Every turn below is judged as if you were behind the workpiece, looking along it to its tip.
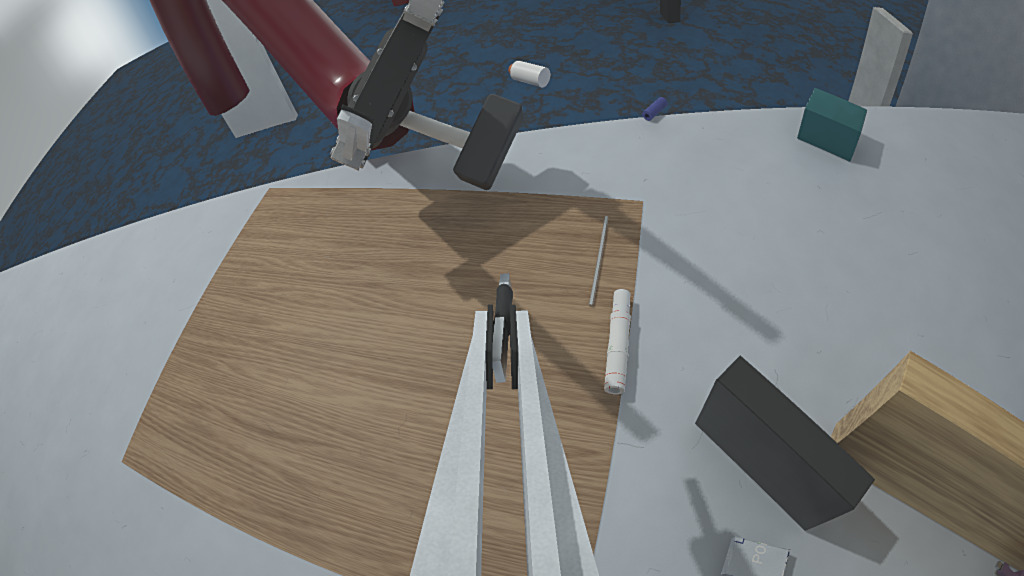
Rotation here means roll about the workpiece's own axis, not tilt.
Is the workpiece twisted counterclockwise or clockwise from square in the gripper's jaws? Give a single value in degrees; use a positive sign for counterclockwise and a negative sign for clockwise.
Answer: 9
